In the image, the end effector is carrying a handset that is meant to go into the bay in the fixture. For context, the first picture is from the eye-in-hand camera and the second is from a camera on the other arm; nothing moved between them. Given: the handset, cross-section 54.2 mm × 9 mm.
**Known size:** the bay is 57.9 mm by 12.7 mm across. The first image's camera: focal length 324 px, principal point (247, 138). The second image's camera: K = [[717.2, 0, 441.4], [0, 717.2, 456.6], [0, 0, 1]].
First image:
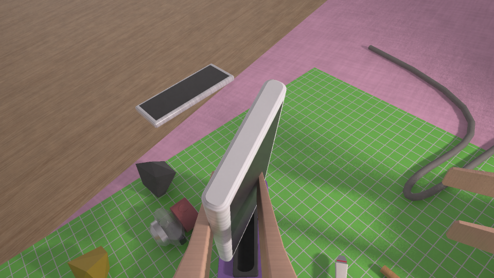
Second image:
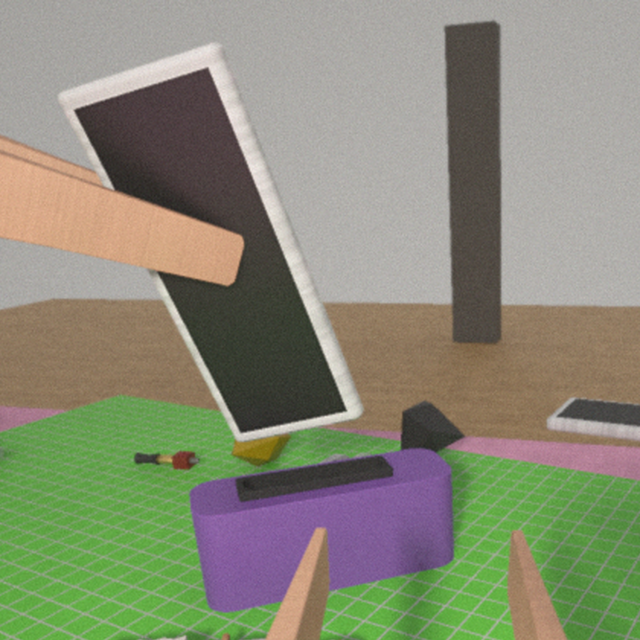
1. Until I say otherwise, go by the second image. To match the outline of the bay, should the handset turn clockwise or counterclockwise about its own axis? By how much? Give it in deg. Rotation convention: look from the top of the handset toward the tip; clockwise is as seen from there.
Counterclockwise, 25.2°
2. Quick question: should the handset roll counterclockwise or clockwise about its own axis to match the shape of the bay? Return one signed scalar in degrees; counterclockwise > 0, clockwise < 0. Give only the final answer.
25.2
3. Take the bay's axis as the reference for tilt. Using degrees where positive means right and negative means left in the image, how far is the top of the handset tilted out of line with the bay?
-15.8°
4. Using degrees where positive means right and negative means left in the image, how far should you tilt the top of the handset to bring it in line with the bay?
15.8°
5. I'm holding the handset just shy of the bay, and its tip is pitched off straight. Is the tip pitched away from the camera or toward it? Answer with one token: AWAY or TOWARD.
AWAY
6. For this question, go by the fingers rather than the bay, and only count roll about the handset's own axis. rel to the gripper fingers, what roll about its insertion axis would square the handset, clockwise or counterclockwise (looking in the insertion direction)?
counterclockwise
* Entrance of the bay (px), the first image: (245, 233)
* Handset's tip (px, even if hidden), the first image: (241, 223)
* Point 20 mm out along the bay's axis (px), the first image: (242, 219)
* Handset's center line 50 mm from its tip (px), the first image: (242, 203)
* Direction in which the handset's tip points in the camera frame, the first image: [-0.03, 0.46, 0.89]
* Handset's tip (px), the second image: (300, 426)
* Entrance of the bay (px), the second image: (314, 473)
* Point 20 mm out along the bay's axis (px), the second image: (309, 427)
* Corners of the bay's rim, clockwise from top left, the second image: (241, 479), (378, 457), (386, 467), (244, 490)
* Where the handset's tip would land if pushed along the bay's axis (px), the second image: (305, 473)
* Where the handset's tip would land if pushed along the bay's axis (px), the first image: (244, 237)
